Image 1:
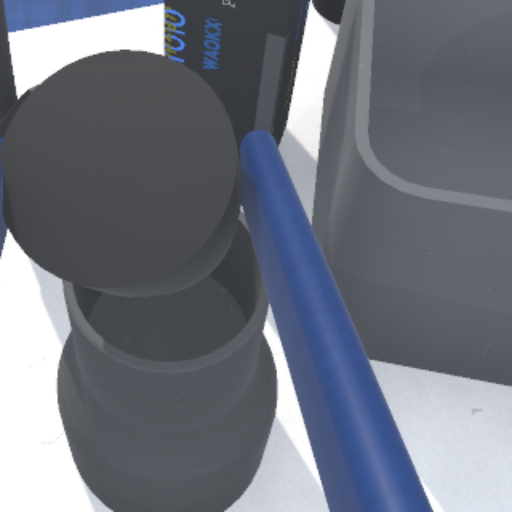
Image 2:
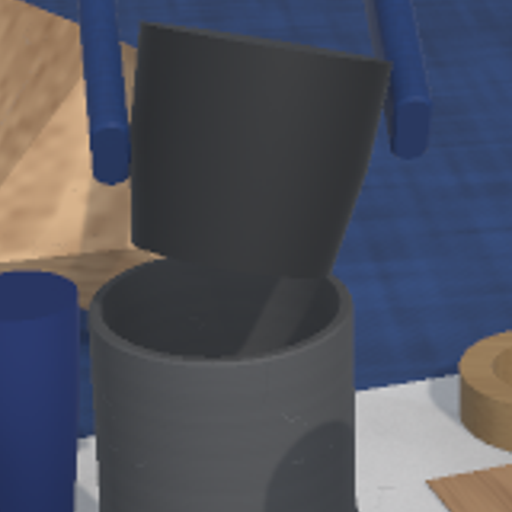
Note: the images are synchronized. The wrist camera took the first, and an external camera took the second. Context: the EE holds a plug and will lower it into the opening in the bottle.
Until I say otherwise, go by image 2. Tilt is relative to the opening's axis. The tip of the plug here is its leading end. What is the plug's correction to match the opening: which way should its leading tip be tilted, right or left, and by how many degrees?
Right, 11 degrees
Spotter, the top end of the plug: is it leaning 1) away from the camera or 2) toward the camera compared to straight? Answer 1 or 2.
1
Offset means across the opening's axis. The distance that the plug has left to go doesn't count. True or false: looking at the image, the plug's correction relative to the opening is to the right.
False
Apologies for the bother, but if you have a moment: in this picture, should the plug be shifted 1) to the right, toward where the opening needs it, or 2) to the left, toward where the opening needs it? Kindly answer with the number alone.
2
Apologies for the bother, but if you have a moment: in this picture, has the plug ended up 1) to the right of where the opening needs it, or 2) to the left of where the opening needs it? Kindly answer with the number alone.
1
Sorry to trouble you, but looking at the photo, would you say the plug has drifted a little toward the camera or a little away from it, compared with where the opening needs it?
toward
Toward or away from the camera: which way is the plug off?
Toward the camera
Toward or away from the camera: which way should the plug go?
Away from the camera
